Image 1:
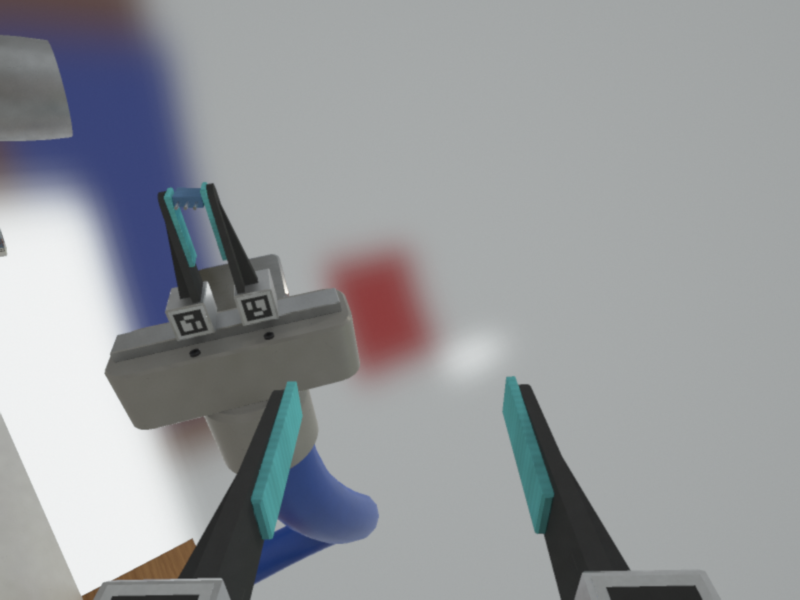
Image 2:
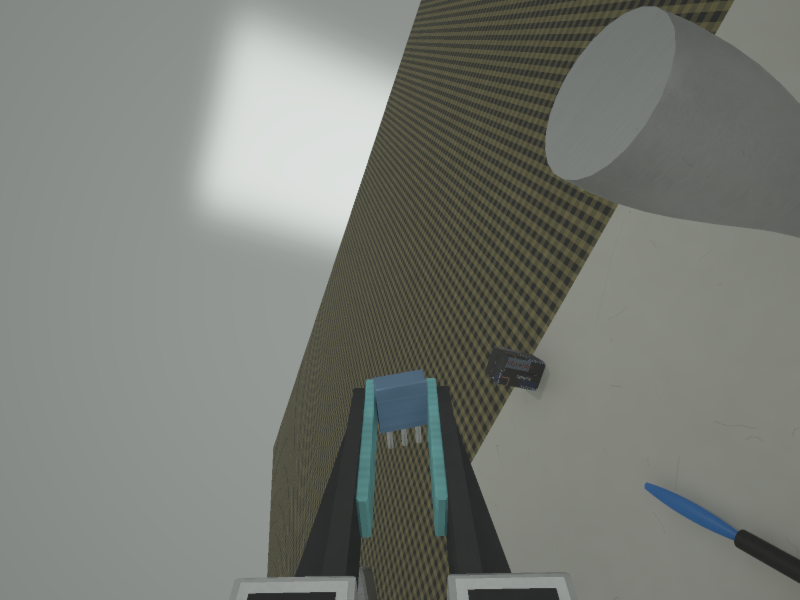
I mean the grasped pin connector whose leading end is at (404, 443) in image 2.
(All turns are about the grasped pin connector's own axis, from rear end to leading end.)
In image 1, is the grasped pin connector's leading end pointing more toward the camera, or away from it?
Toward
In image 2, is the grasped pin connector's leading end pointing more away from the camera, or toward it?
Away
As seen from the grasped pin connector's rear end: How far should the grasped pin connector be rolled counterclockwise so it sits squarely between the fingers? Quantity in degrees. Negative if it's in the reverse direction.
-11
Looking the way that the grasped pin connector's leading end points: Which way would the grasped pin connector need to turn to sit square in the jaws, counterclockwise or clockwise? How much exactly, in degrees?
Clockwise, 11 degrees
